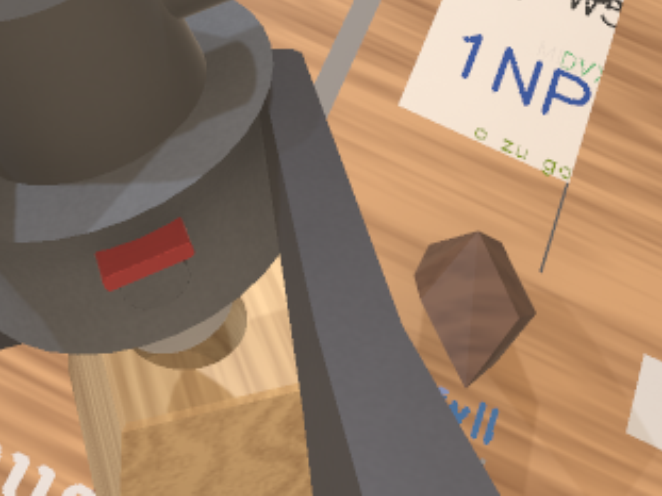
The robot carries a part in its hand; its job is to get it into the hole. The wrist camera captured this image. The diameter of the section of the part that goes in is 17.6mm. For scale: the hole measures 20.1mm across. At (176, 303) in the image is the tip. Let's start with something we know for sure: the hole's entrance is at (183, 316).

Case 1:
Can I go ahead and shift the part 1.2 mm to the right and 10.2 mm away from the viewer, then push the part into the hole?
Not yet. Swing the part's back end 17.9 deg to the right, pivoting on its tip. Then make that move, and slide it straight in.
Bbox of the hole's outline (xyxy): [120, 269, 247, 369]
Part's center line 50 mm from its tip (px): (61, 30)
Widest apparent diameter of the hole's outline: 127 px
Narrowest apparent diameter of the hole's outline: 100 px
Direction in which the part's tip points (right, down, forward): [0.23, 0.80, 0.55]
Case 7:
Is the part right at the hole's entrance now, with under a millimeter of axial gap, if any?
No
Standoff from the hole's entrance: 14.5 mm
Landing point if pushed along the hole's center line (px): (173, 370)
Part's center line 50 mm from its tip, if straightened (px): (193, 14)
